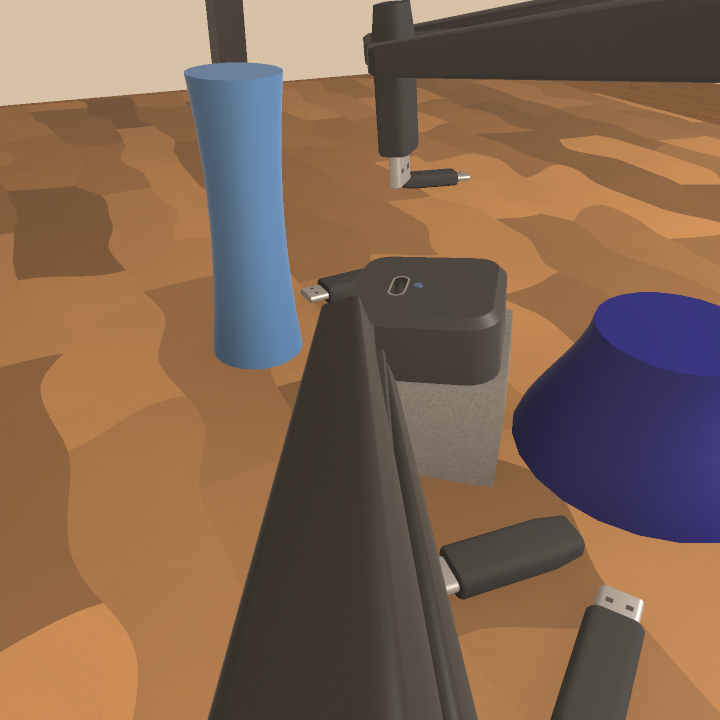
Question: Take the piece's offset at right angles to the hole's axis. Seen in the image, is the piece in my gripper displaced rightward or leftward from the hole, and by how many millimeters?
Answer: Rightward, 2 mm
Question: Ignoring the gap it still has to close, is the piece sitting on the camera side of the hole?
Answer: No
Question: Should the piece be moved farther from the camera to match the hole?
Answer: No
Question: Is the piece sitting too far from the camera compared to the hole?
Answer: Yes
